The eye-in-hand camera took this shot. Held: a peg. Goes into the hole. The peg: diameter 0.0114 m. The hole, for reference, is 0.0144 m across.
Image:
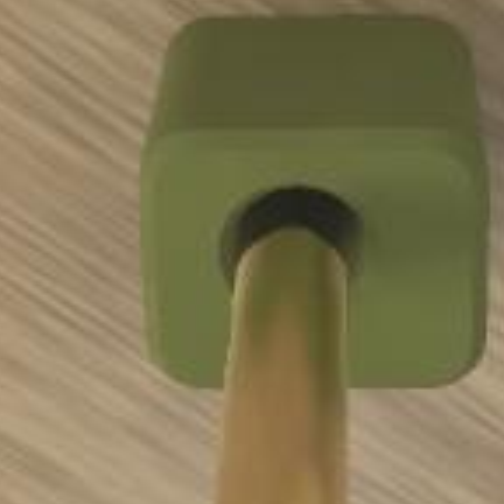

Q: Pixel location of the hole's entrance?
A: (299, 252)
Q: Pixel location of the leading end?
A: (293, 247)
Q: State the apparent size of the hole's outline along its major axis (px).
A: 136 px
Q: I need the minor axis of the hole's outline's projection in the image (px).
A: 119 px
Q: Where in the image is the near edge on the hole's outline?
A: (302, 192)
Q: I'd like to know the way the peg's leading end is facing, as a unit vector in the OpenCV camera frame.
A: [0.02, -0.36, 0.93]
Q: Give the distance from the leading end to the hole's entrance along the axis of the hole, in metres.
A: 0.0017 m
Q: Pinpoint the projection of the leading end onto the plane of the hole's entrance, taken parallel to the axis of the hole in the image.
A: (293, 239)
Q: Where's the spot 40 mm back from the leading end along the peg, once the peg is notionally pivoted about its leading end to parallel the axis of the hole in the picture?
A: (280, 482)
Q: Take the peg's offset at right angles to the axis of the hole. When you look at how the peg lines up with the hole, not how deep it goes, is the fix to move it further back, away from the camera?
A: Yes
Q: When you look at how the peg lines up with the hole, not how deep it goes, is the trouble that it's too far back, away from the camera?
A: No
